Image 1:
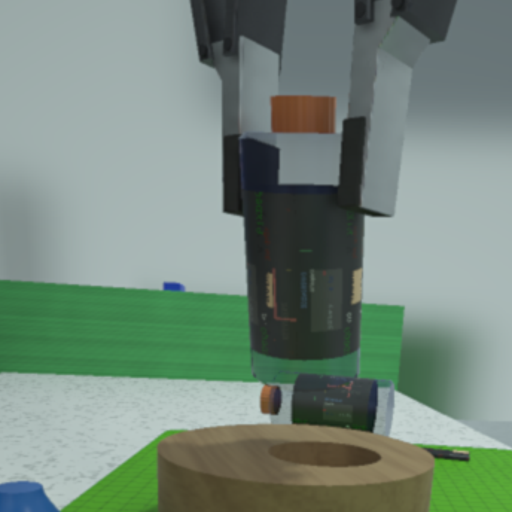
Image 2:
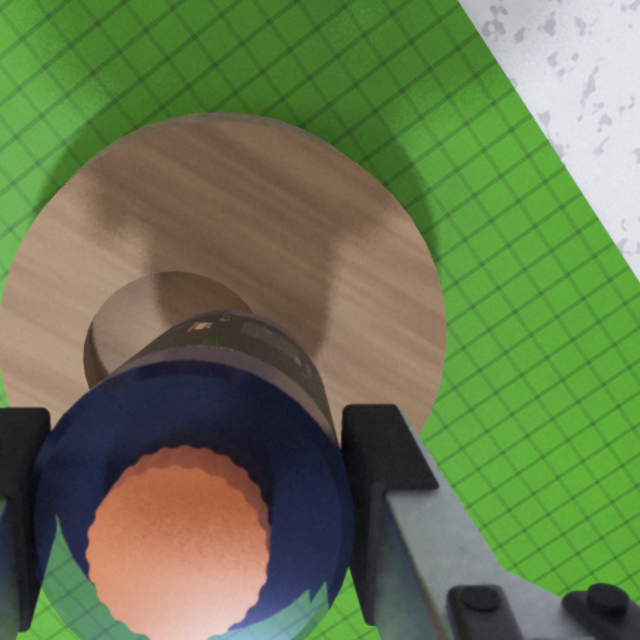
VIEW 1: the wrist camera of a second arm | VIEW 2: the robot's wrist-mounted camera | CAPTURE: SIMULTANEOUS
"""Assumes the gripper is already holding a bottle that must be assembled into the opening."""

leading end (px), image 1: (305, 374)
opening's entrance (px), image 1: (324, 453)
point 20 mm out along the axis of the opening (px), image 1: (327, 411)
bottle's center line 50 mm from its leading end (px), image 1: (304, 263)
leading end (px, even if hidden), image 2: (228, 406)
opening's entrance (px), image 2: (175, 360)
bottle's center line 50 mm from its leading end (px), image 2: (212, 452)
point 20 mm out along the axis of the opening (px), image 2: (173, 384)
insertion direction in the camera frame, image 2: [-0.03, -0.29, 0.96]
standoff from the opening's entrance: 35.4 mm
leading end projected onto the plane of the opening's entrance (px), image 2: (223, 360)
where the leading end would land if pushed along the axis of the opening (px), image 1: (302, 447)

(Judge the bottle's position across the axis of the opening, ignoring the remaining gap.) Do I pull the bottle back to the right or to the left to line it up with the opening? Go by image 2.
left

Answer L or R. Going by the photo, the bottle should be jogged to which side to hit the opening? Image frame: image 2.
L

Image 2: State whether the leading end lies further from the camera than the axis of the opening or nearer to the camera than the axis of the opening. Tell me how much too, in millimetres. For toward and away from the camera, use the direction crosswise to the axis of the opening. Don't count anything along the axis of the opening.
further, 0.4 mm

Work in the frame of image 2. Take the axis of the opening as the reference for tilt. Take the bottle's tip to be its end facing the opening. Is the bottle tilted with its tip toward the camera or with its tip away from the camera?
It's tilted 12° with its tip away from the camera.

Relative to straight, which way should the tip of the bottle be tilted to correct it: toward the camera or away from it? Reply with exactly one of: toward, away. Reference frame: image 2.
toward

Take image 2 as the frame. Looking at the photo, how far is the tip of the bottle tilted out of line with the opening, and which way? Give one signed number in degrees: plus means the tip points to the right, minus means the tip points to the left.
6°

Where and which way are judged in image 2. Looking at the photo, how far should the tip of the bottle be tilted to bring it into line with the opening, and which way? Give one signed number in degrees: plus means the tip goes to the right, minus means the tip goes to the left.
-6°

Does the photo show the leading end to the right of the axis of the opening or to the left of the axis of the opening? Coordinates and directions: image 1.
left
